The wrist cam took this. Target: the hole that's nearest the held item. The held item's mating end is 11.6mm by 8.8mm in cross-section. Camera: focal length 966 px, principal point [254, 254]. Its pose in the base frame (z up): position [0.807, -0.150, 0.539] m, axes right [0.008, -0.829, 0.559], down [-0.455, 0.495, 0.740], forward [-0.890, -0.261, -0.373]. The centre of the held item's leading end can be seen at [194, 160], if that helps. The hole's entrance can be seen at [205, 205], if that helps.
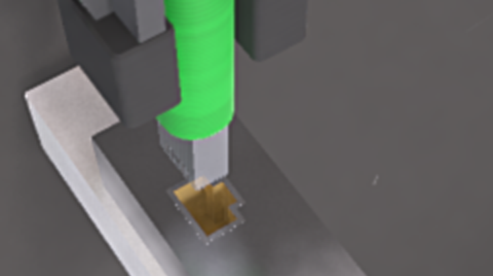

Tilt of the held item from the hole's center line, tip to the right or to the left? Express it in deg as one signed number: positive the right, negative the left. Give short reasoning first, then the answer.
Tip at [194, 160]
30 mm back along its center line: [186, 41]
If it were straight, that would be at [184, 50]
The difference has a component of 2.9 px to the right
At about 6.77 px/mm, that's 2.9 / 6.77 = 0.4 mm
Its tail end leans asin(0.4 / 30) = 1° that way, so its tip points to the left
Answer: -1
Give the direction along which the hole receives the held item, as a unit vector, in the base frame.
[-1.00, 0.00, 0.00]
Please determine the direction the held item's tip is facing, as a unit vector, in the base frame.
[-1.00, 0.04, 0.04]
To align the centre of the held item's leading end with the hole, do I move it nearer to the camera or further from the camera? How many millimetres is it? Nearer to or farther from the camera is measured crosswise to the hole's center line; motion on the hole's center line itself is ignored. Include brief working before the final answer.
Tip at [194, 160], hole at [205, 205]
Gap along the axis ≈ 17.7 mm
Pushed straight in, it lands at [198, 210]
Its miss has a component of 4.2 px nearer to the camera
Scale that way ≈ 4.51 px/mm
Offset = 4.2 / 4.51 = 0.9 mm
Answer: further, 0.9 mm
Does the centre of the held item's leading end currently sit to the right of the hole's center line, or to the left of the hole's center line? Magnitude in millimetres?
left, 1.4 mm
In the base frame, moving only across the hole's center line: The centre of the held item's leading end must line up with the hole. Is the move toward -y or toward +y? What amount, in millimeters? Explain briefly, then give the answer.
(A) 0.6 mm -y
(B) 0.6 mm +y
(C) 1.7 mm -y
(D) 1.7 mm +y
Move to the right ≈ 1.4 mm, along [0.00, -0.88, 0.48]
Move further from the camera ≈ 0.9 mm, along [0.00, -0.48, -0.88]
y: 1.4 × -0.88 + 0.9 × -0.48 = -1.7 mm
Answer: C
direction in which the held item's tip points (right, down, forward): [-0.02, 0.50, 0.86]
